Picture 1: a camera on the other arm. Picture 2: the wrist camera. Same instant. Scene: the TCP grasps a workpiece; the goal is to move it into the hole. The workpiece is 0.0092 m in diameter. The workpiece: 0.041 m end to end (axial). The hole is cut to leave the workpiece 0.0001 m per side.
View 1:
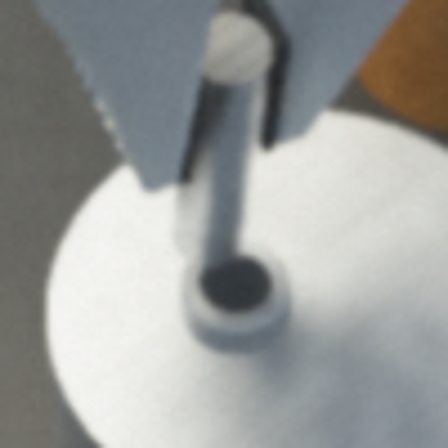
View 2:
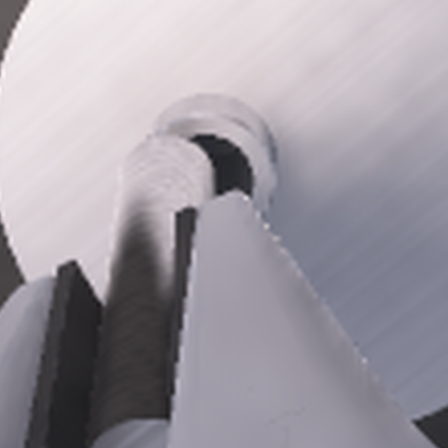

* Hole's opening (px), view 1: [235, 282]
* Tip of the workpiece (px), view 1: [207, 234]
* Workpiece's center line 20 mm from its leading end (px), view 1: [218, 149]
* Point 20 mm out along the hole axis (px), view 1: [237, 186]
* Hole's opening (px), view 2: [207, 179]
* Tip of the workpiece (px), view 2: [166, 179]
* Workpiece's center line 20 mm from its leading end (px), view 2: [160, 298]
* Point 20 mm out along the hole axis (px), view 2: [194, 270]
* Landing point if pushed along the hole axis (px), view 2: [172, 153]
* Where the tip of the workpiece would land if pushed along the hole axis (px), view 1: [207, 265]

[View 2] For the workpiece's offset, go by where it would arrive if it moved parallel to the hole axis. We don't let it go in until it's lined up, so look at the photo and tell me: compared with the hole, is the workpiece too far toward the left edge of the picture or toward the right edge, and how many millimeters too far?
Toward the left edge, 3.9 mm

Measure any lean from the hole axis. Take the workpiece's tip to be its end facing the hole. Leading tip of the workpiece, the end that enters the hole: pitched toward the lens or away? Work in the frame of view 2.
Toward the lens

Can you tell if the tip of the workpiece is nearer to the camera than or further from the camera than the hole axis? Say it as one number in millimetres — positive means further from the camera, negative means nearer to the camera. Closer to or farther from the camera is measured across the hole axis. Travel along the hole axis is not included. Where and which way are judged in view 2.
-1.9

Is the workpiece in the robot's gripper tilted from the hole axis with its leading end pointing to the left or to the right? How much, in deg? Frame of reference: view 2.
Left, 4°
